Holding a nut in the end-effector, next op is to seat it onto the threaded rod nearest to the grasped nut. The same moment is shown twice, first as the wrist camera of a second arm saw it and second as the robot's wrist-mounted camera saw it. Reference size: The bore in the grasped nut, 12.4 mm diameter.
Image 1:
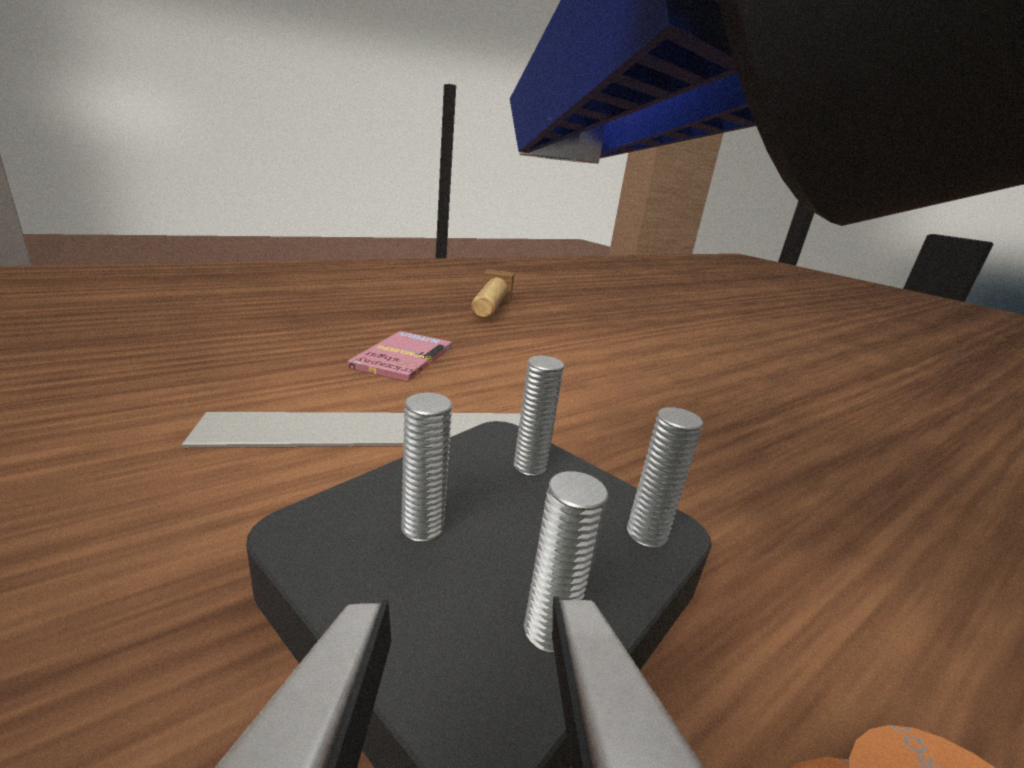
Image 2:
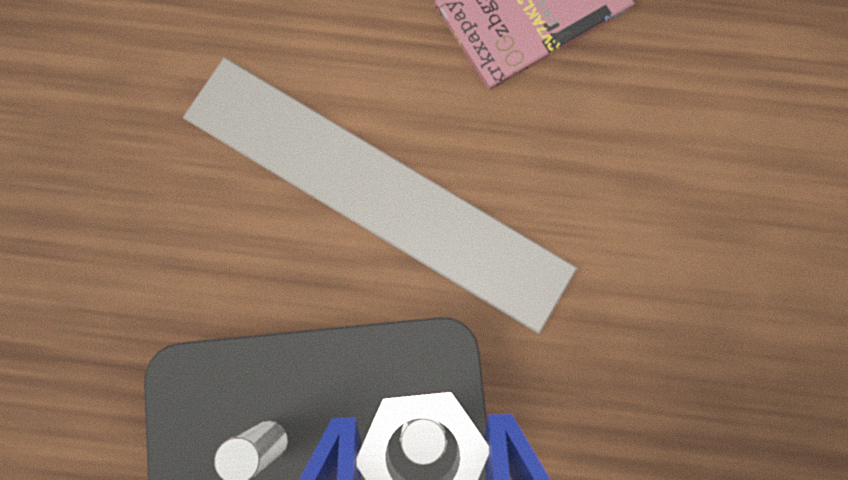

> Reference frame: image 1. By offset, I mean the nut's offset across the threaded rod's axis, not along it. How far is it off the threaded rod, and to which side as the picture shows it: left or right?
5 mm to the left

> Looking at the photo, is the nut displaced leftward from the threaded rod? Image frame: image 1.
Yes

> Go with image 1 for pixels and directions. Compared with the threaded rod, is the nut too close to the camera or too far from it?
Too far

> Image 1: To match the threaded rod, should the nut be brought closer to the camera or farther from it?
Closer
